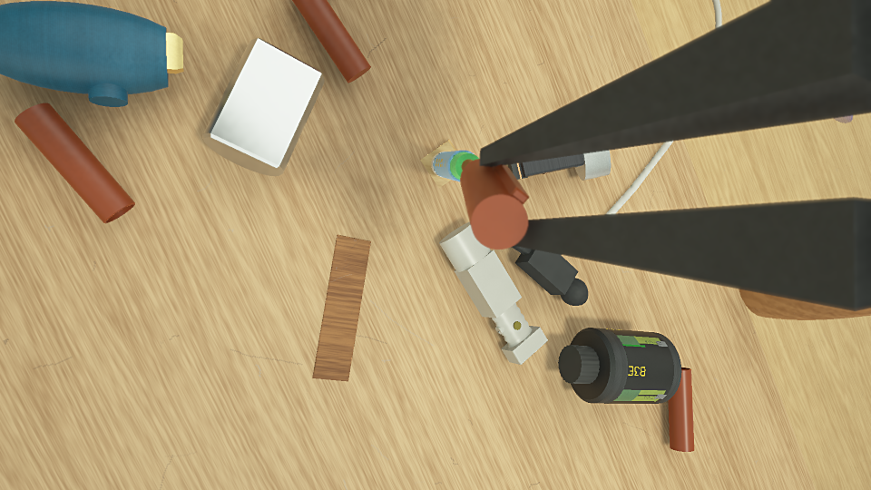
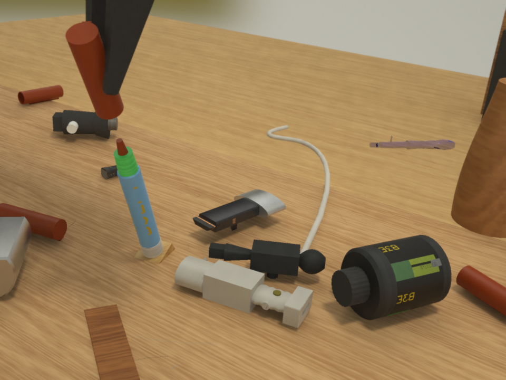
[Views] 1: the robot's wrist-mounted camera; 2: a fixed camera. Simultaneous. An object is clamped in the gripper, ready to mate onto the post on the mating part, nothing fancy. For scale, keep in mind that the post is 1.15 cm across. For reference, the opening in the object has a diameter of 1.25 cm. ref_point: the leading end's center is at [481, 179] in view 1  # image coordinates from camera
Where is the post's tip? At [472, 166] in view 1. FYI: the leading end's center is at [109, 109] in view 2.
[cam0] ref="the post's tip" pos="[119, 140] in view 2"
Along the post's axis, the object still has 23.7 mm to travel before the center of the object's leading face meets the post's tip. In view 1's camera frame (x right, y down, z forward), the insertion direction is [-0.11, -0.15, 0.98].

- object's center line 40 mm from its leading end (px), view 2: [88, 49]
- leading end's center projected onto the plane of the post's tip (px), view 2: [120, 144]

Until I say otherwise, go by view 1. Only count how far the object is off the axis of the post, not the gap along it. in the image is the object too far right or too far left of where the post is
too far left

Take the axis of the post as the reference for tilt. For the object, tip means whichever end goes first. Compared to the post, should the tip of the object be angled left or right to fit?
Left.

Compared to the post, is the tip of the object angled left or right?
Right.
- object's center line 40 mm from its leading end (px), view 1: [495, 212]

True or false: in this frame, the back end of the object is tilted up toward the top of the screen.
False
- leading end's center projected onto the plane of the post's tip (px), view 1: [469, 177]
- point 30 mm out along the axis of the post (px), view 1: [487, 168]

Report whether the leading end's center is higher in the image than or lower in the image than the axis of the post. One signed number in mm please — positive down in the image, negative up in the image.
4

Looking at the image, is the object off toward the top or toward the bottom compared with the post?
It's off toward the bottom of the image.

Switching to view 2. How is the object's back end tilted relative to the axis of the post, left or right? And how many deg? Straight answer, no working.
left, 2°

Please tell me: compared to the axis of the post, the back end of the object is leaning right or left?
left
